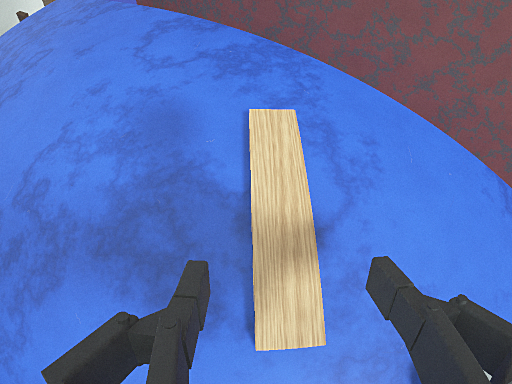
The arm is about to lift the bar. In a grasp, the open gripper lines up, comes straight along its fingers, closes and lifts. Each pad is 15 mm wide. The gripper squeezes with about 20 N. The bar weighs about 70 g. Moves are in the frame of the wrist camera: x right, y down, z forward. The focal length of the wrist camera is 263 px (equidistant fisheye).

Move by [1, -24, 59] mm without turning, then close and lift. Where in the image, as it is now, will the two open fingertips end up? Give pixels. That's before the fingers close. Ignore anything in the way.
[225, 212] and [335, 212]

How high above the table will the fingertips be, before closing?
17 mm

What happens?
It's held firmly, and lifts cleanly.
